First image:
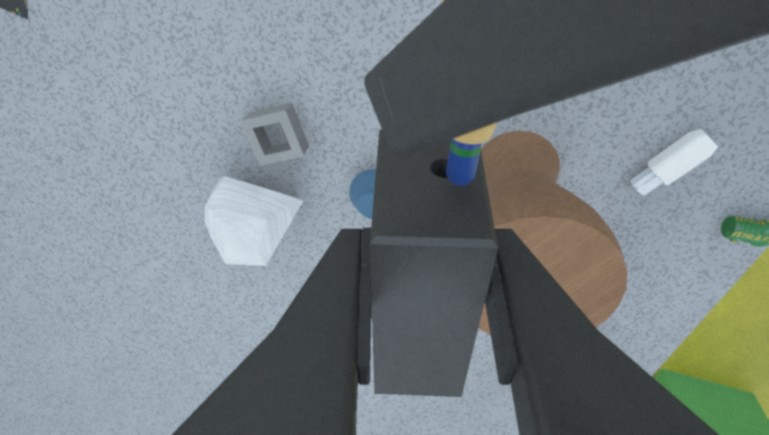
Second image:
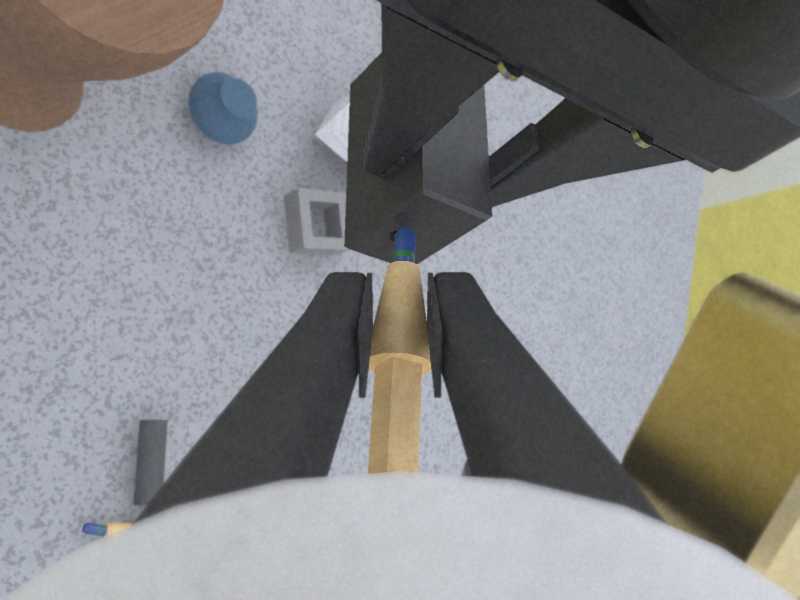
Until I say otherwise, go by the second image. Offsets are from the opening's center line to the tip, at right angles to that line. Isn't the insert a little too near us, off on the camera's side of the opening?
Yes
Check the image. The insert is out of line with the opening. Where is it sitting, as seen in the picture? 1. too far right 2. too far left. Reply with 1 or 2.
1
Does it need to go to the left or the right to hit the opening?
left
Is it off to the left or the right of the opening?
right
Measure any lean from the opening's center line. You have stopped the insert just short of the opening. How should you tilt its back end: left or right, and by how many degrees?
Right, 2.8°
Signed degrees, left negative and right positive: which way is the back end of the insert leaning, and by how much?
-2.8°
